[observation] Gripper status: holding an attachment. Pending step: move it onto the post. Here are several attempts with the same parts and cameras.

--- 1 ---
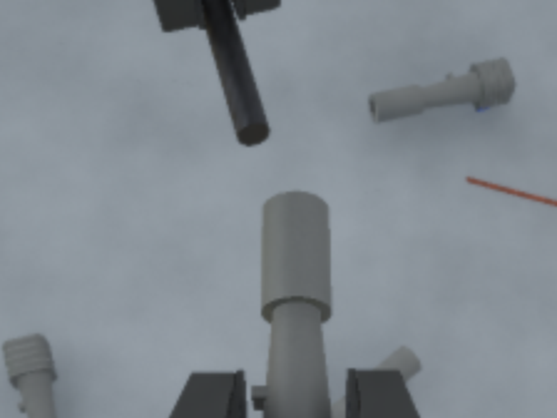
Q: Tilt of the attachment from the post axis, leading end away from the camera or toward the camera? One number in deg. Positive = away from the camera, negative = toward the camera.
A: +3
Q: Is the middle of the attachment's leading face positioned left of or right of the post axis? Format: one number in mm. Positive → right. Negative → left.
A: +3.0
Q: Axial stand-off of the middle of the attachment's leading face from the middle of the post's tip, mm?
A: 15.7 mm

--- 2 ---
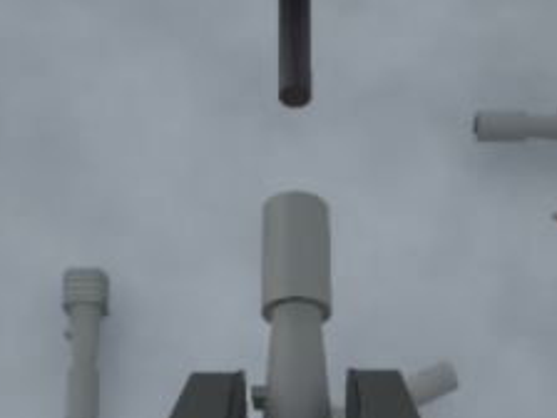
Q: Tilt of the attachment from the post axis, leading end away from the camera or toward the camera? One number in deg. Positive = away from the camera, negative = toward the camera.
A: 0
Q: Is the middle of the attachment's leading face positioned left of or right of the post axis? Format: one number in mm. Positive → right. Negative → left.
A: 0.0
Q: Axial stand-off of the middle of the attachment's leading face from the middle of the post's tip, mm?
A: 22.4 mm

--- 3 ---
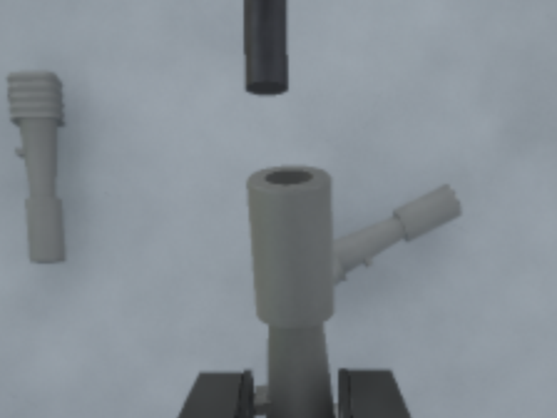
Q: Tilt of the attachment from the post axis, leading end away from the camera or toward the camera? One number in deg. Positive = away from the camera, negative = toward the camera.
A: -30
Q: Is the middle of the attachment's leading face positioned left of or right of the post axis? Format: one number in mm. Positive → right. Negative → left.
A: +2.7
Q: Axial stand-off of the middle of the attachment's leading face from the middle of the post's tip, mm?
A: 12.7 mm

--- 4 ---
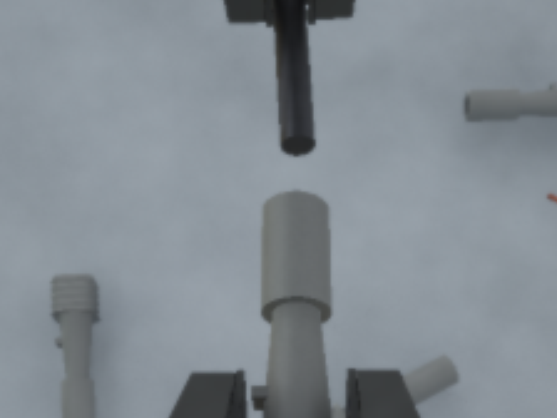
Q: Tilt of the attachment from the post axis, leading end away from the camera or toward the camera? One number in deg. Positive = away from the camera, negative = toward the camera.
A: +4
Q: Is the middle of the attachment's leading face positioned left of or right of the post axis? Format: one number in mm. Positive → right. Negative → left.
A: -1.0
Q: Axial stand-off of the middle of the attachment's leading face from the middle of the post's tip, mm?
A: 10.4 mm
